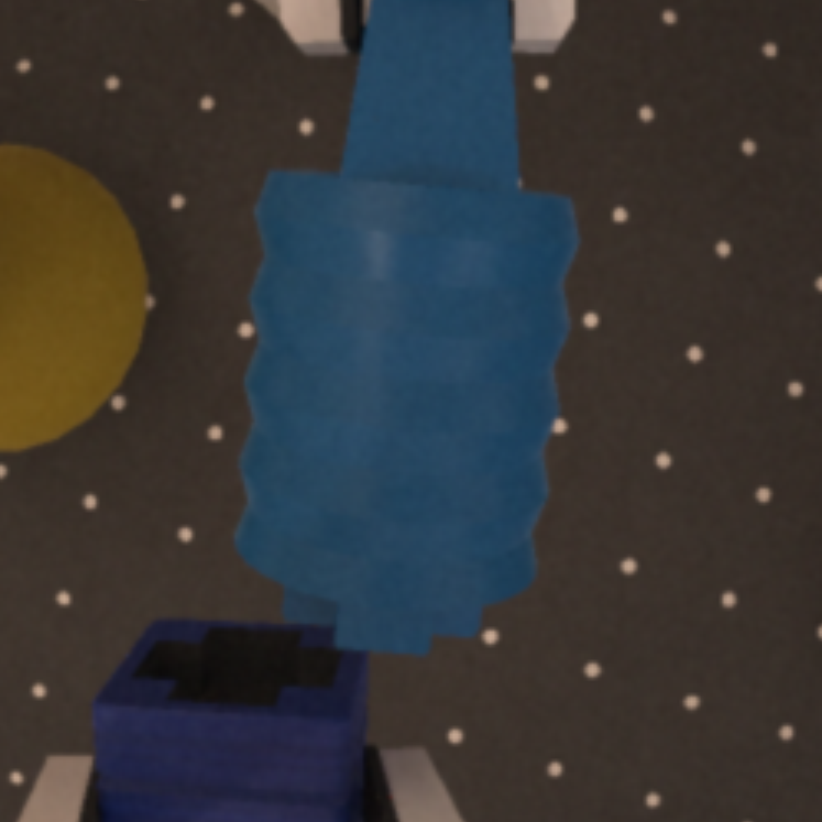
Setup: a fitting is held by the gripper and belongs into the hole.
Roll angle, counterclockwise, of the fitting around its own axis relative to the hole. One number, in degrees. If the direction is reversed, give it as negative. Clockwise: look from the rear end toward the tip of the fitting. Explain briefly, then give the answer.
Across its tip, its midline runs from [288, 604] to [468, 619]
Matched to the hole, that would run from [289, 601] to [468, 623]
So it's rolled about 6° counterclockwise
Final answer: 6

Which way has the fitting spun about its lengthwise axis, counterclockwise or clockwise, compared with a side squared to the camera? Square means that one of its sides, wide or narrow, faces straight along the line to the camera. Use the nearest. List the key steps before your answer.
Across its tip, its midline runs from [288, 604] to [468, 619]
Square to the camera, that would run from [289, 602] to [468, 622]
So it's rolled about 4° counterclockwise
Final answer: Counterclockwise

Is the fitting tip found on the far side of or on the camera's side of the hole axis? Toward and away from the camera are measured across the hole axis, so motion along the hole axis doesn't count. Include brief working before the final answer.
Tip at [379, 612], hole at [239, 663]
Gap along the axis ≈ 8.0 mm
Pushed straight in, it lands at [377, 690]
Its miss has a component of 27.6 px towards the camera
Scale that way ≈ 3.92 px/mm
Offset = 27.6 / 3.92 = 7.0 mm
Final answer: Camera's side

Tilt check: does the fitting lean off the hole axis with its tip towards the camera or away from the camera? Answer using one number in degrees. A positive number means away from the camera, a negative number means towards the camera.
4
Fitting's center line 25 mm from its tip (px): [406, 352]
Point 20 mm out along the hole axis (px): [234, 474]
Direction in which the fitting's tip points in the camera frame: [-0.05, 0.95, 0.31]
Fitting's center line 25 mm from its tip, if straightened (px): [380, 348]
